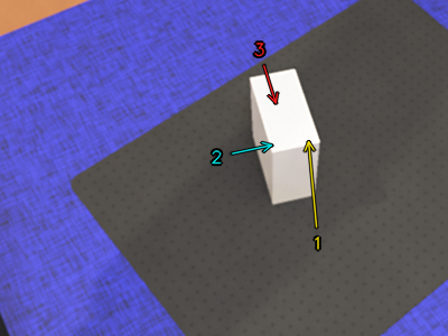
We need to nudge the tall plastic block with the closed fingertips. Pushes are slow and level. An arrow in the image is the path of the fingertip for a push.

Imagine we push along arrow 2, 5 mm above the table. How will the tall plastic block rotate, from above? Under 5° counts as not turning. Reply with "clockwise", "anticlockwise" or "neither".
clockwise

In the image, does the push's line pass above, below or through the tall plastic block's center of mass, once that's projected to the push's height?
Above it

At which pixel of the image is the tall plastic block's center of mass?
[283, 138]

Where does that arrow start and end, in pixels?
From [232, 153] to [271, 145]
